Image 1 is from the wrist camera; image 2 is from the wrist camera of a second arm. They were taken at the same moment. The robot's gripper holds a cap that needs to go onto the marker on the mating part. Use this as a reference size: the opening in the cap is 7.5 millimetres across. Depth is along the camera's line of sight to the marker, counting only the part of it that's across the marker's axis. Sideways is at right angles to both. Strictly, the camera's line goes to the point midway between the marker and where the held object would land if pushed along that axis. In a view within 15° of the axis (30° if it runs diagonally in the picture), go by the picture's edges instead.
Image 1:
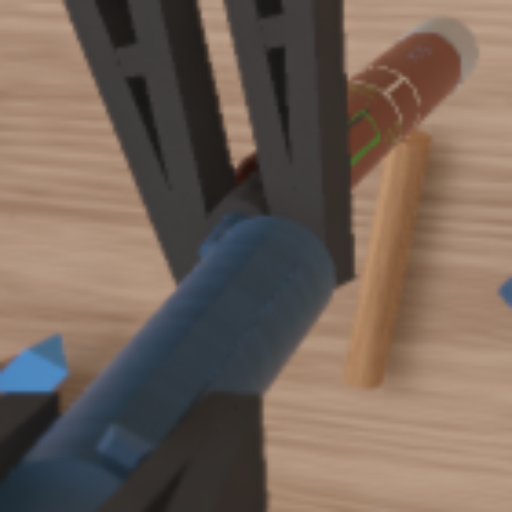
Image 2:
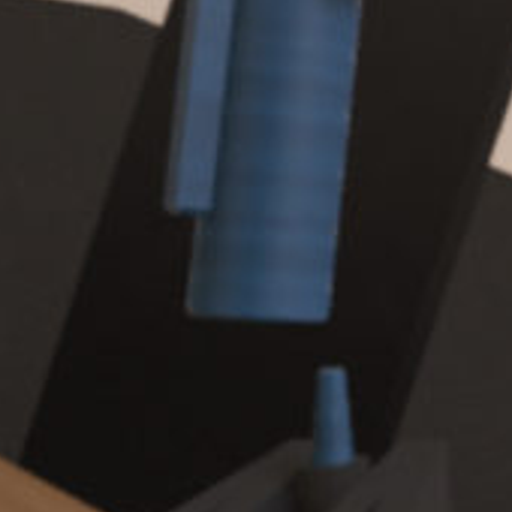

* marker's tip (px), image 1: (209, 252)
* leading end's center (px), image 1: (275, 271)
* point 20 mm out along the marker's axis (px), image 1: (120, 330)
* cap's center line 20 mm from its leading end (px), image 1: (184, 386)
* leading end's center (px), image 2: (257, 318)
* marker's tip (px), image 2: (331, 370)
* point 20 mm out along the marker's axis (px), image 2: (328, 116)
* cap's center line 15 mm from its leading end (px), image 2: (278, 131)
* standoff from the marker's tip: 3.9 mm
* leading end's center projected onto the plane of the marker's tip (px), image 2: (258, 366)
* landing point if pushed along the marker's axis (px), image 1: (289, 257)

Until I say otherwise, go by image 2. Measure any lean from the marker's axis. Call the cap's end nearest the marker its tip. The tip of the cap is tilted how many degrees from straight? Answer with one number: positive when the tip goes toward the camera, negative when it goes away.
+5°

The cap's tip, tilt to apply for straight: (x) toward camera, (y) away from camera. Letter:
y

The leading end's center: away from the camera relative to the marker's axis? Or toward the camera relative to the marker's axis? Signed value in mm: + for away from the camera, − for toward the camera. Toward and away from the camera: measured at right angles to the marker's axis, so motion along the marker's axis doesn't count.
+4.3

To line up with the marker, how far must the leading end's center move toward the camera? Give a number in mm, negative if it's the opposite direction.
+4.3

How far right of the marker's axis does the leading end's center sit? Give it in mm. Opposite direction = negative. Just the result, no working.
-5.3
